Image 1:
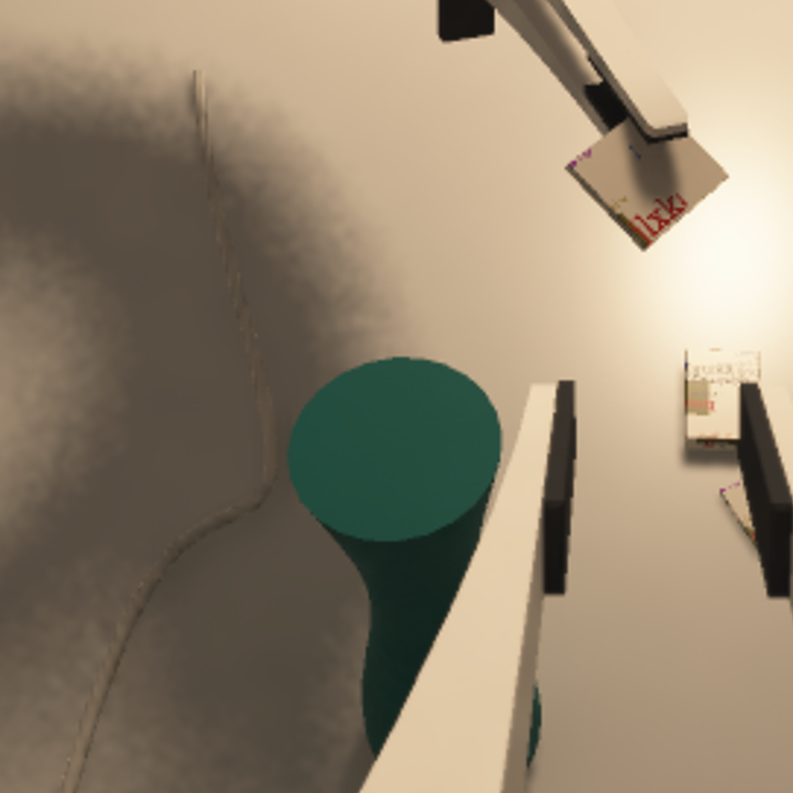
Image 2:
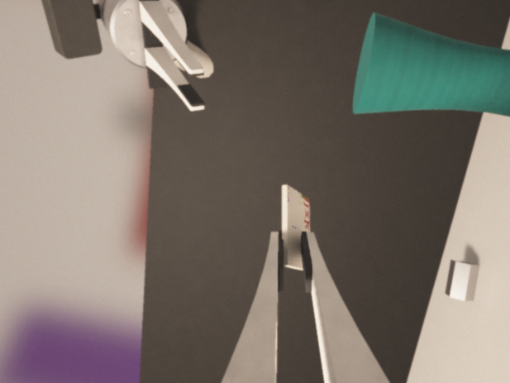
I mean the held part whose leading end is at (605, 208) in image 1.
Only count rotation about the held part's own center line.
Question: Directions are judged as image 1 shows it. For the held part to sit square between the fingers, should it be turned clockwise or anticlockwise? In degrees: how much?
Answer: anticlockwise, 25°
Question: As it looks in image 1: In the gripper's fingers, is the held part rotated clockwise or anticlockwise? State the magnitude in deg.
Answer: clockwise, 25°
